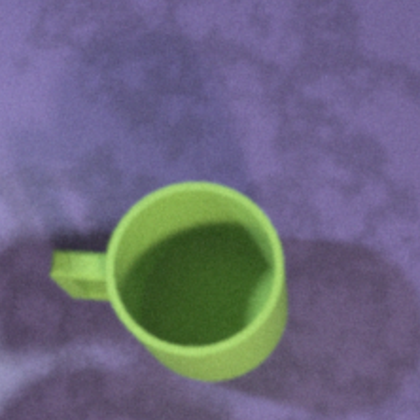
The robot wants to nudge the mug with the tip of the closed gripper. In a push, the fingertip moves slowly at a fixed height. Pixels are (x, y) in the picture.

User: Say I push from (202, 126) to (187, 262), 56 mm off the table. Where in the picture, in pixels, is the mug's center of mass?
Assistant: (192, 289)

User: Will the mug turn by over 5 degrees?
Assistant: No
